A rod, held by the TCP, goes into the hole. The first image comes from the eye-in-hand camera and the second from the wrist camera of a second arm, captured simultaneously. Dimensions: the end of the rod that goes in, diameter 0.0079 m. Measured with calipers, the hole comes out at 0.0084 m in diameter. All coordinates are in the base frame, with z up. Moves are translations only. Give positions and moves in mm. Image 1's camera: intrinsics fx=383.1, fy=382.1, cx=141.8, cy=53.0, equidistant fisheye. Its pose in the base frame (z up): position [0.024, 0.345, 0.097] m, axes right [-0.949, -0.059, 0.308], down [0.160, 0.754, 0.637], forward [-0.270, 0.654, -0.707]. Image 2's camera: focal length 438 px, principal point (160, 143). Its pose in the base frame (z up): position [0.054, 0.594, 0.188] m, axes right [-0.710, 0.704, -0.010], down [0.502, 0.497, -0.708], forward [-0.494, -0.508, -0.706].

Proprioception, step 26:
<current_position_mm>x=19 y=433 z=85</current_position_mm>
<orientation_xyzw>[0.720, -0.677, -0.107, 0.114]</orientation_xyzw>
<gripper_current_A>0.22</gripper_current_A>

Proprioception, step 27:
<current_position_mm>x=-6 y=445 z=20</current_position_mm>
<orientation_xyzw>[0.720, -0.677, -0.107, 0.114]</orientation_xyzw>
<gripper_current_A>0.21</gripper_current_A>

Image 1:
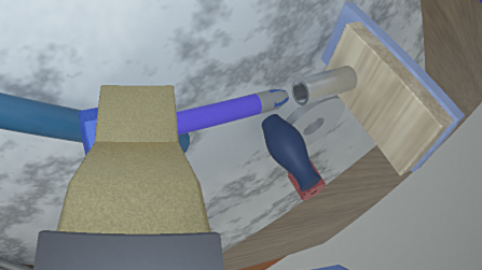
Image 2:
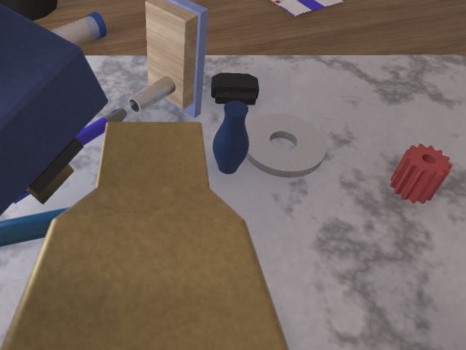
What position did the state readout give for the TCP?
x=-6 y=445 z=20
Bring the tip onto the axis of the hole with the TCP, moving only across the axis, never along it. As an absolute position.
x=-6 y=445 z=20
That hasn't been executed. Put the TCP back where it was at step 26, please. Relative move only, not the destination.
x=25 y=-12 z=65
